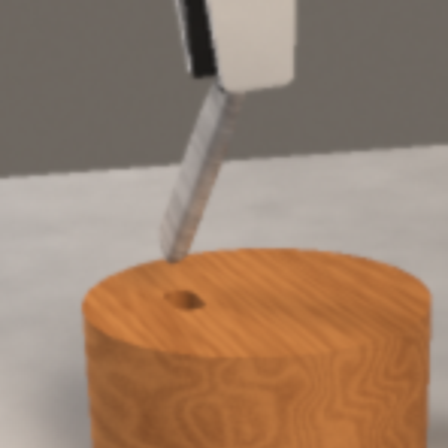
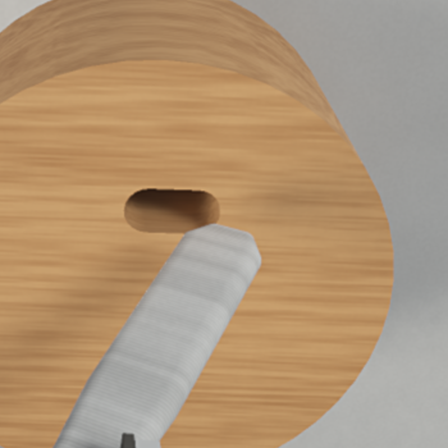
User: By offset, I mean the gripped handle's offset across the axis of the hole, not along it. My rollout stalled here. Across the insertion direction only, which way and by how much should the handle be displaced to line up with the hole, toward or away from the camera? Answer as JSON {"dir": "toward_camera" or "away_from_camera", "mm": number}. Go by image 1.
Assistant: {"dir": "toward_camera", "mm": 7.5}
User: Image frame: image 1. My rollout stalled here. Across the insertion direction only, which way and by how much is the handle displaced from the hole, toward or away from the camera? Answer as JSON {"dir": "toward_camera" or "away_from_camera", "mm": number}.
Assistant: {"dir": "away_from_camera", "mm": 7.5}
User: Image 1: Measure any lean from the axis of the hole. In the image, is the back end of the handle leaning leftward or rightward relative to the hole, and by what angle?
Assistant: Rightward, 18°
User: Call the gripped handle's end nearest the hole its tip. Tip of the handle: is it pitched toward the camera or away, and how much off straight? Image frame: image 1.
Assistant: Away, 22°
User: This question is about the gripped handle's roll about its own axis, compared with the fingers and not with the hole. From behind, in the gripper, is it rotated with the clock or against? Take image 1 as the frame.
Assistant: against
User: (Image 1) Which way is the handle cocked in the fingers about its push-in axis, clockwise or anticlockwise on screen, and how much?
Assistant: anticlockwise, 9°
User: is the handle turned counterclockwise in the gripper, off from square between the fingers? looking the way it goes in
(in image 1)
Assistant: yes
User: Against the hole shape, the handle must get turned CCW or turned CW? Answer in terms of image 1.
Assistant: CW
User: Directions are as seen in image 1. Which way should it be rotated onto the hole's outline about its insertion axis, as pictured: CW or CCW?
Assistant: CW
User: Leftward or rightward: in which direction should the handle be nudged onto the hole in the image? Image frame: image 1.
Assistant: Rightward
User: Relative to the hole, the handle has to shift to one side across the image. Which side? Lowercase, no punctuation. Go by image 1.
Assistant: right
